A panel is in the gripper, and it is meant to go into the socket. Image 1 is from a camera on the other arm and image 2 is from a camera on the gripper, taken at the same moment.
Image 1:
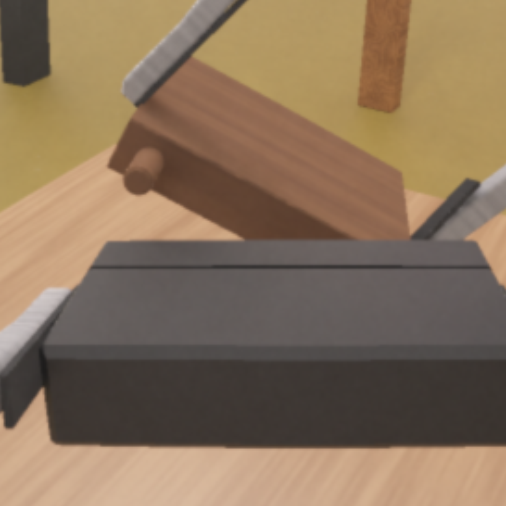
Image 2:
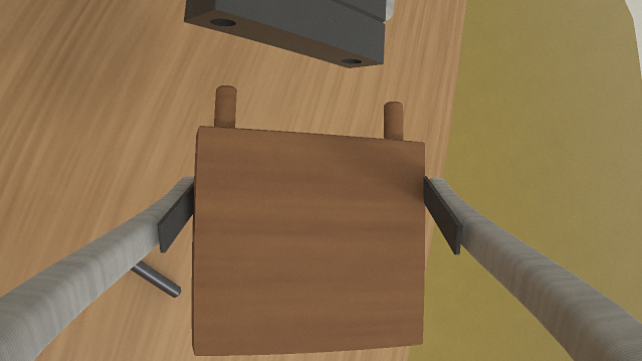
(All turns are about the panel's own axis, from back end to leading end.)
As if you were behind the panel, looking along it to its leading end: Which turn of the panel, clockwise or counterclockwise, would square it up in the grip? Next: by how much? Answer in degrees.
17° counterclockwise

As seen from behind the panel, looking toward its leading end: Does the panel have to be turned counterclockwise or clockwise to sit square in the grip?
counterclockwise

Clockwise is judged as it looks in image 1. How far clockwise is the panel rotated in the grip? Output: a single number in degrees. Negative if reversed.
-17

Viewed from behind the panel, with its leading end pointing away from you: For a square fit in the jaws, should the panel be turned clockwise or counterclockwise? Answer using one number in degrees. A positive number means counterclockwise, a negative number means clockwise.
17
